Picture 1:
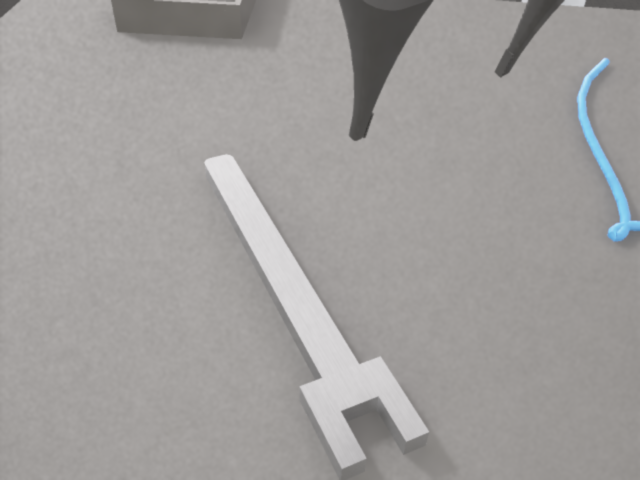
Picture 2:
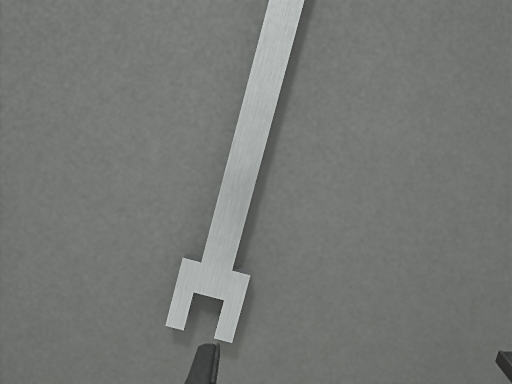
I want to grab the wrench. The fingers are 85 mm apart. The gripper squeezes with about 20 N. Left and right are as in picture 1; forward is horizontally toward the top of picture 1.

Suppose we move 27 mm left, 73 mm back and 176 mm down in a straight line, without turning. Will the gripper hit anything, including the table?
Yes.
